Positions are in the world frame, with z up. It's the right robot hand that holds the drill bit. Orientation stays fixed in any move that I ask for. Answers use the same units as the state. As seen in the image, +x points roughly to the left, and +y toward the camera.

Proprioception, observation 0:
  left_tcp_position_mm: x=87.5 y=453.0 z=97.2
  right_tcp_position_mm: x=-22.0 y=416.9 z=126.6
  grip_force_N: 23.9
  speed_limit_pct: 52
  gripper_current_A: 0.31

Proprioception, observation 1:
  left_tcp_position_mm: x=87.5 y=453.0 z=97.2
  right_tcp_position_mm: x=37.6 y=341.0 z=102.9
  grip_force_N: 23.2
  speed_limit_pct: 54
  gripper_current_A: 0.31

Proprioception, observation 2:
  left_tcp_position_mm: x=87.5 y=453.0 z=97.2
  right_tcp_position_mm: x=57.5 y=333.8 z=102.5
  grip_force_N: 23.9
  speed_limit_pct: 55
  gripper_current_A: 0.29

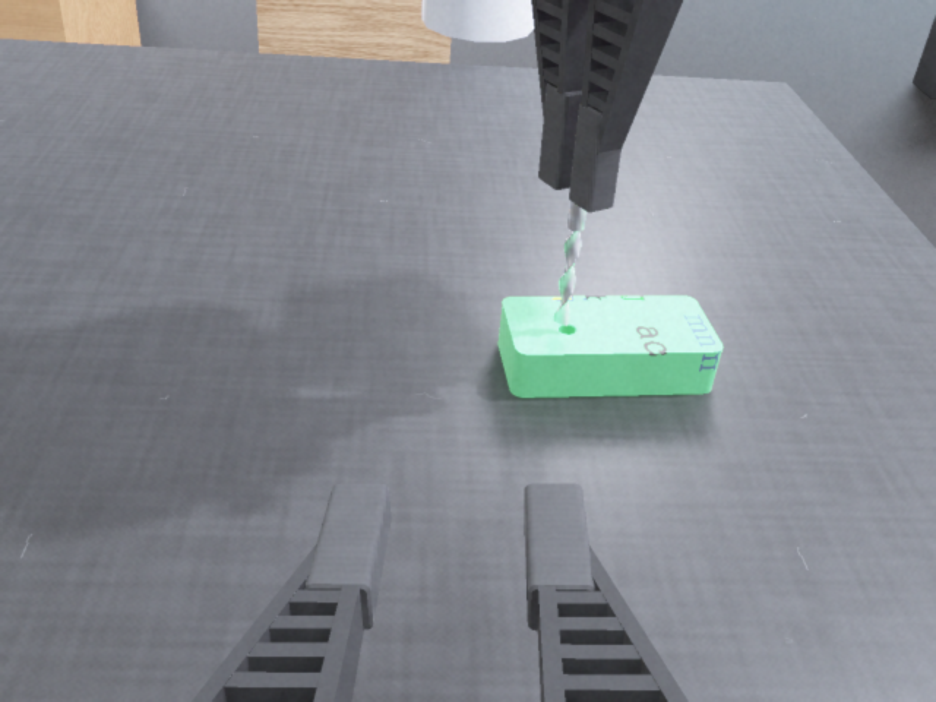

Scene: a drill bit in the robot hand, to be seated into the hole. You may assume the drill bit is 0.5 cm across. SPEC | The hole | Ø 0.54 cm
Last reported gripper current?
0.29 A
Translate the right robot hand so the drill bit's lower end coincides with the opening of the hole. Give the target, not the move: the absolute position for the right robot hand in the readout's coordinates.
x=55.0 y=332.3 z=99.1
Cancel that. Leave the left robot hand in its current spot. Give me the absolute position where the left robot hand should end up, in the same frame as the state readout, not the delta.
x=87.5 y=453.0 z=97.2
